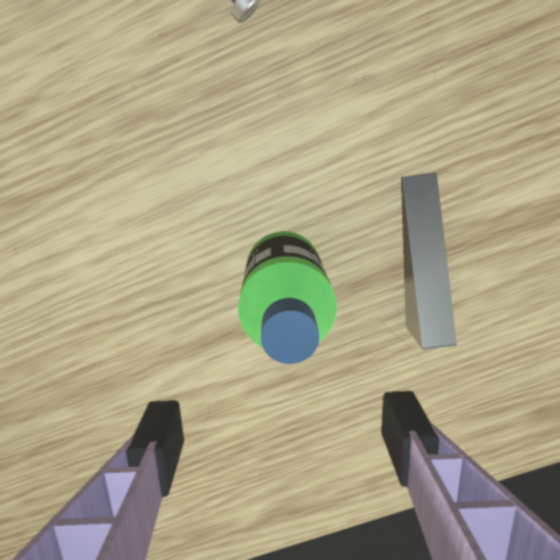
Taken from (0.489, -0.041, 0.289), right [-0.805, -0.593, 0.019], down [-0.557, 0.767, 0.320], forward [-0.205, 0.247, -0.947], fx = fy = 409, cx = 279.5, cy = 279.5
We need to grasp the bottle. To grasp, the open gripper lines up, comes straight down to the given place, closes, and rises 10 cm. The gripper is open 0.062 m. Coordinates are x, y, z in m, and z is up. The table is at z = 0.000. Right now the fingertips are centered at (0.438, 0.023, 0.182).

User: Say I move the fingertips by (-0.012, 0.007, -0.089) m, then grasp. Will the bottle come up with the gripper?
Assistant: Yes.

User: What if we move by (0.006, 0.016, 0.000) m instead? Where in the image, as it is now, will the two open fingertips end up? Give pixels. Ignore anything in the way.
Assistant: (140, 446) and (335, 438)

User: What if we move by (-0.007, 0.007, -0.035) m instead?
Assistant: (206, 386) and (361, 380)
